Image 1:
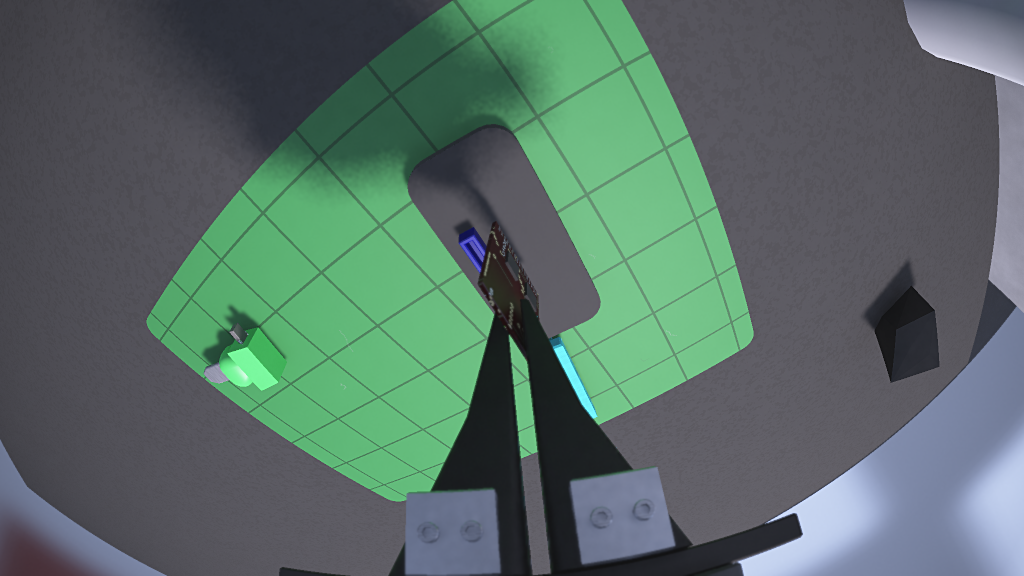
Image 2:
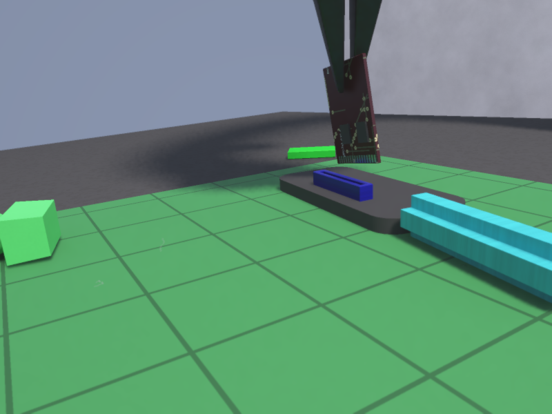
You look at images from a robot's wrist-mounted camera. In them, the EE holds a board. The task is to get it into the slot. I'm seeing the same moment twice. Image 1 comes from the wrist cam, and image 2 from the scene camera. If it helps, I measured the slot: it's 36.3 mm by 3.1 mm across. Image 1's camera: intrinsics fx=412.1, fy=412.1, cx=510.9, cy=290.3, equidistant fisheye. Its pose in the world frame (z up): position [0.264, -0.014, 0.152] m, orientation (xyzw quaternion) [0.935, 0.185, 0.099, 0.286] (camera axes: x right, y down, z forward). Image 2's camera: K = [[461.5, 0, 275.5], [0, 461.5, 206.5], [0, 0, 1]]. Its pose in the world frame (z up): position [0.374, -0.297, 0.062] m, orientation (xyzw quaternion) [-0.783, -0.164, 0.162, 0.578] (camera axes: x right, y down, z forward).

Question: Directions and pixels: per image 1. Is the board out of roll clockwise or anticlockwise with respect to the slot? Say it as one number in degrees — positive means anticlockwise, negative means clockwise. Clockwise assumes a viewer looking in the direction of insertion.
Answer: 0
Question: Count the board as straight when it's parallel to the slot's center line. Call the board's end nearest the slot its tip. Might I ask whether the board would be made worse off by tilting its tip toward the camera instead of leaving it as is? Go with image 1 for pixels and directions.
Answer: No
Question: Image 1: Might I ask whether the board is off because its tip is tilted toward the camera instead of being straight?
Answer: No
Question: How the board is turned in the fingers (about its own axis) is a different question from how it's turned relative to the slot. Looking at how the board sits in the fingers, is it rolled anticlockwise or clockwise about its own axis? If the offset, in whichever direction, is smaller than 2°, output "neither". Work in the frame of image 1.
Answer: Anticlockwise
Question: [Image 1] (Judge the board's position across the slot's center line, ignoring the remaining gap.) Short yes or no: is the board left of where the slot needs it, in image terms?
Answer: No
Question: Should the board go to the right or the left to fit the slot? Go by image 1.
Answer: It should go to the left.
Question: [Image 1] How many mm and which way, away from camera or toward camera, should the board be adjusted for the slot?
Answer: 9.1 mm away from the camera.
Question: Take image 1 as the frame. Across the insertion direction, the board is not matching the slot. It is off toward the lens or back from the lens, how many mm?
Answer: Toward the lens, 9.1 mm.
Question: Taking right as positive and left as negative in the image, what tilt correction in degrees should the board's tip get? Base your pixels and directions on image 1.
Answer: -6°
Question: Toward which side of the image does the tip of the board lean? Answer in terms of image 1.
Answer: Right
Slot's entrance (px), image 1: [492, 277]
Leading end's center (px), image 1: [516, 260]
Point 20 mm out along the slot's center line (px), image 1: [494, 307]
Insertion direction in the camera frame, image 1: [-0.08, -0.57, 0.82]
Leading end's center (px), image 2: [357, 163]
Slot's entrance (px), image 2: [340, 176]
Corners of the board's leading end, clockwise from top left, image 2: [337, 163], [340, 163], [381, 162], [378, 163]
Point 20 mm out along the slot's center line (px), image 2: [339, 134]
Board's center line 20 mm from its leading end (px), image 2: [351, 122]
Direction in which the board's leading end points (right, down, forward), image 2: [0.18, 0.97, 0.16]
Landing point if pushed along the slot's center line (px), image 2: [358, 171]
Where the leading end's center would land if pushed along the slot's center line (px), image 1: [515, 254]
